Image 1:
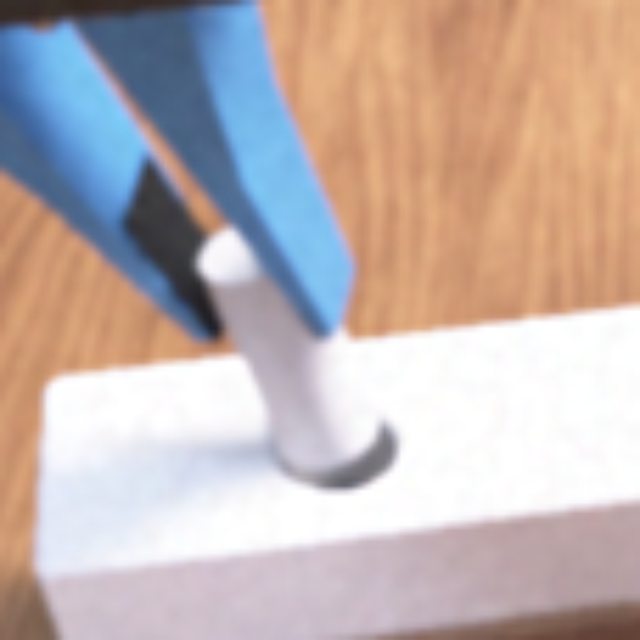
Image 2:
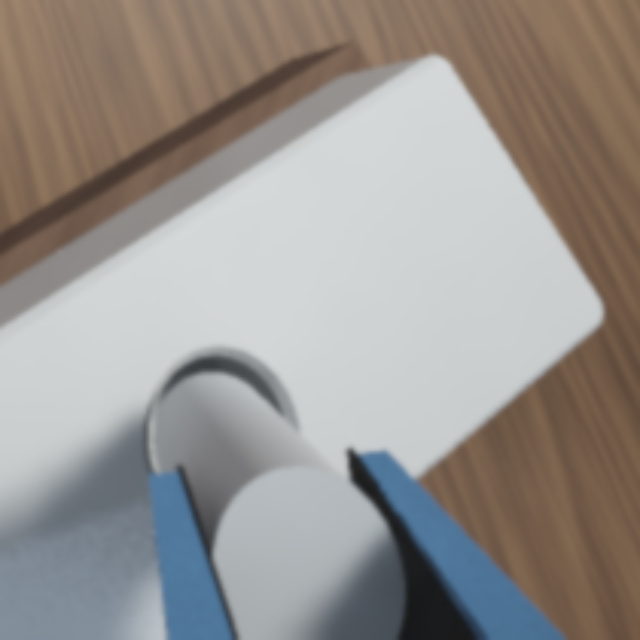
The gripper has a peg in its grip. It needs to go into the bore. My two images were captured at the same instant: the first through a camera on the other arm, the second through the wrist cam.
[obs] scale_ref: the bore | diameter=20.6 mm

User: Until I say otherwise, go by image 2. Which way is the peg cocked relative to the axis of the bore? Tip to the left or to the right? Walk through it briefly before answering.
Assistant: Tip at (216, 443)
30 mm back along its center line: (278, 533)
If it were straight, that would be at (339, 527)
The difference has a component of 57.8 px to the left
At about 9.04 px/mm, that's 57.8 / 9.04 = 6.4 mm
Its tail end leans asin(6.4 / 30) = 12° that way, so its tip points to the right
Answer: right
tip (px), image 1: (328, 435)
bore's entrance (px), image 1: (339, 446)
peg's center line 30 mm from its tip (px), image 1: (272, 297)
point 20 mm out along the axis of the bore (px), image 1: (327, 359)
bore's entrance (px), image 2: (223, 440)
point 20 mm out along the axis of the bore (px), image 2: (296, 488)
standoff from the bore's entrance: 2.0 mm
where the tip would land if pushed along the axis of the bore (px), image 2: (210, 439)
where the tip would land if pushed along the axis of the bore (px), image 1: (329, 443)
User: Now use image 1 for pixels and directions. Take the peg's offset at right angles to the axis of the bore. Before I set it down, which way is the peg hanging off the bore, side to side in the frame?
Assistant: Left
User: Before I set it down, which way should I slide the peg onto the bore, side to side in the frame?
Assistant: Right
